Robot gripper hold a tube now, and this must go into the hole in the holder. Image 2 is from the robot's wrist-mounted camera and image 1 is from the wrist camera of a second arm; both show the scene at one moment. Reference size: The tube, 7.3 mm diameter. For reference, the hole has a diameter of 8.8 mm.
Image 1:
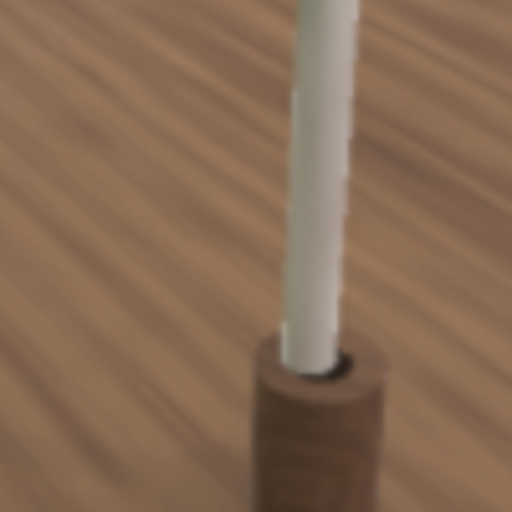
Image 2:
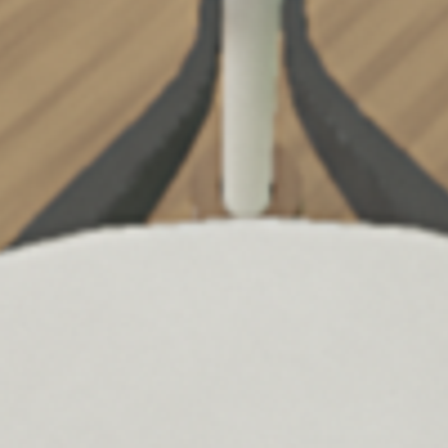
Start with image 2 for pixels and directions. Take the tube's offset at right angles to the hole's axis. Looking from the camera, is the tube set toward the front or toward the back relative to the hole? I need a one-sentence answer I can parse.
It is set toward the front.
